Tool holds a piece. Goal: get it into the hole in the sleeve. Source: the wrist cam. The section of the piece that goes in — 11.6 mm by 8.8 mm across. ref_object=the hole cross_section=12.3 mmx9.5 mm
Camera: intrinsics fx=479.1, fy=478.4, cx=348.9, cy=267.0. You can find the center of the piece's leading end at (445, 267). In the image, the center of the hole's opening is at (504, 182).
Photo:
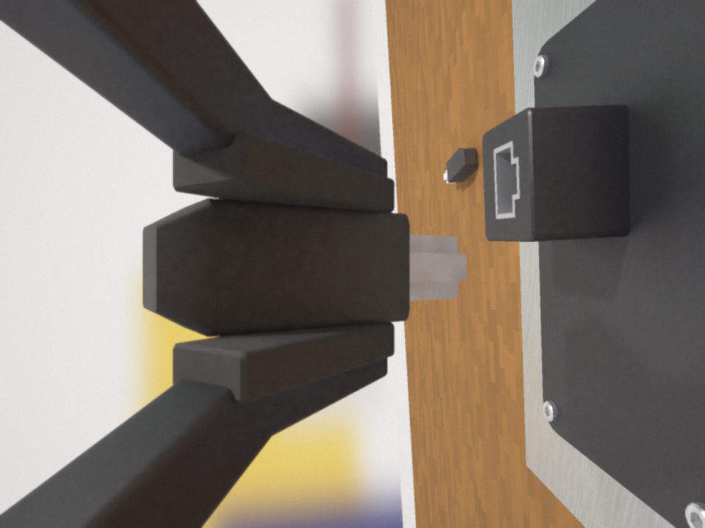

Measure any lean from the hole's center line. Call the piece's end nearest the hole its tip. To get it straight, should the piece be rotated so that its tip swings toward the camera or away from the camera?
Toward the camera

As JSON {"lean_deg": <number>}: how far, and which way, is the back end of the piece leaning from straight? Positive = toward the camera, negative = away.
{"lean_deg": 29}

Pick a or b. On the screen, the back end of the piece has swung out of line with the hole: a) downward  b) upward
b

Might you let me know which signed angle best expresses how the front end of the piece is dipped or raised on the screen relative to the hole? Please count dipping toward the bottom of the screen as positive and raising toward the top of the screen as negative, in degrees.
+5°
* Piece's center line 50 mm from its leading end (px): (181, 267)
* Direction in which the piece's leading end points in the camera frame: [0.83, 0.00, 0.55]
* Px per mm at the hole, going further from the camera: 2.2
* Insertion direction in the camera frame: [0.99, -0.06, 0.08]
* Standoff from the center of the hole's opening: 12.4 mm
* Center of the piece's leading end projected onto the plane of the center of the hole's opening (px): (507, 263)
